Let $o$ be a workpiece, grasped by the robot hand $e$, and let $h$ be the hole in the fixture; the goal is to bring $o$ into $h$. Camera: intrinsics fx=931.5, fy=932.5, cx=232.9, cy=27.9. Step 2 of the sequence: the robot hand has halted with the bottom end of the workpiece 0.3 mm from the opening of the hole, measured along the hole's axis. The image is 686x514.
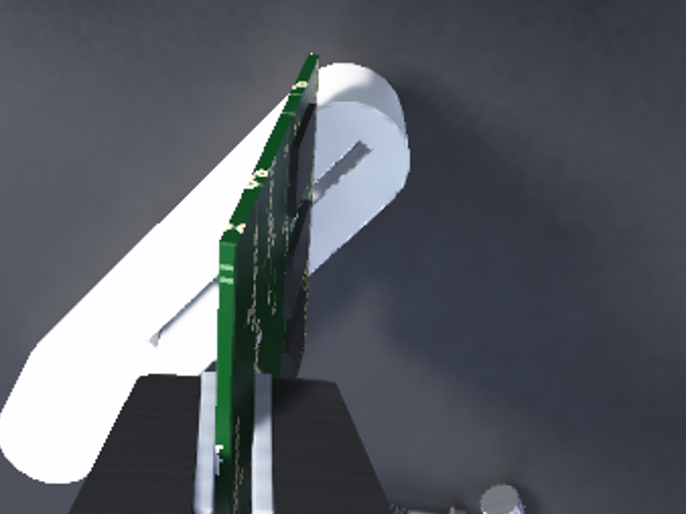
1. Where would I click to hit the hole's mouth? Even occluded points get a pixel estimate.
[253, 251]
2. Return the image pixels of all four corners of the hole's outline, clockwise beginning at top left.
[147, 342], [359, 142], [369, 150], [157, 349]
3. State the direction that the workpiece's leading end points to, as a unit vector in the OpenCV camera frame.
[0.22, -0.28, 0.93]
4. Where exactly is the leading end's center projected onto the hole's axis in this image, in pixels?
[253, 252]
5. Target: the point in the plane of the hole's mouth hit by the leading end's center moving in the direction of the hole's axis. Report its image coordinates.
[306, 206]
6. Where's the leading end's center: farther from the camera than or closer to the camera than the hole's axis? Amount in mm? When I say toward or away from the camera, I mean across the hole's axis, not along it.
Closer, 8.6 mm
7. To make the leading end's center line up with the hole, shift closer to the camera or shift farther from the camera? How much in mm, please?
Farther, 8.6 mm
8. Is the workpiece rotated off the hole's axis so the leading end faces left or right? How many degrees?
Right, 7°
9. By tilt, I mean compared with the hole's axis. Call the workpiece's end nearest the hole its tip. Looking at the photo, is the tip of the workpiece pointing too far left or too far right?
It's pointing too far right.
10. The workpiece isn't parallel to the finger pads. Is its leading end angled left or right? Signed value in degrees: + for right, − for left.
12
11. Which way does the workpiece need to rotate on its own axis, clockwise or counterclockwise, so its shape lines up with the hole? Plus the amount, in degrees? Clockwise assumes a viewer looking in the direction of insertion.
Clockwise, 40°
